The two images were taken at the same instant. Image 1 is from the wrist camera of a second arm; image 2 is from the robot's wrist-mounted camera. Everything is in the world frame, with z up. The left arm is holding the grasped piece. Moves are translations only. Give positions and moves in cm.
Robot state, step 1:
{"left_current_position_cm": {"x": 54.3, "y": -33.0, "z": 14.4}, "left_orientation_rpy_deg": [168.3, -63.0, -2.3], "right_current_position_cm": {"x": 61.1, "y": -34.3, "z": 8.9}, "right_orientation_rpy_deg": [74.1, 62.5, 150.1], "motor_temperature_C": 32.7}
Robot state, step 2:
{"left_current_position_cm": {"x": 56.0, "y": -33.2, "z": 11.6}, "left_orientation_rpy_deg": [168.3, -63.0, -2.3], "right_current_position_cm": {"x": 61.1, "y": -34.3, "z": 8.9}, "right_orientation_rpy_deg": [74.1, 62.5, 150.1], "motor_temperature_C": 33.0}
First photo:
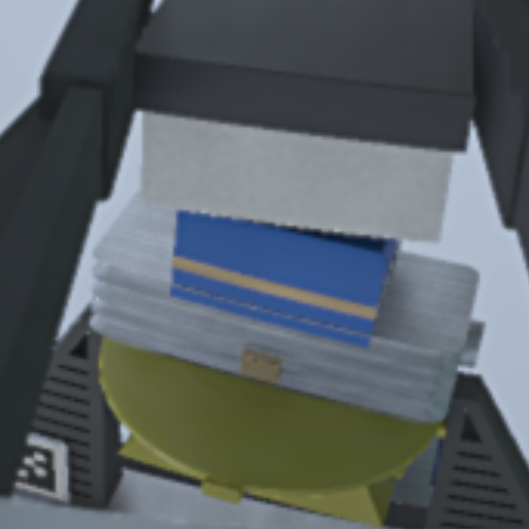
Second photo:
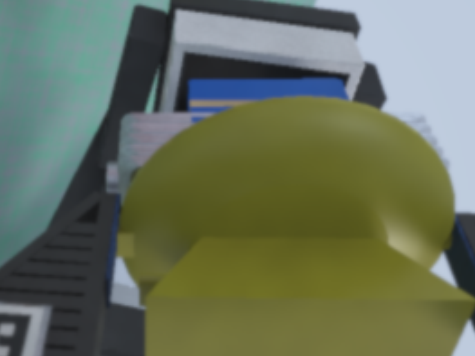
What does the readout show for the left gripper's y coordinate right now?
-33.2
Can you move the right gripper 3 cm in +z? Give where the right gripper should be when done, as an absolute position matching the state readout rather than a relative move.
{"x": 61.1, "y": -34.3, "z": 11.9}
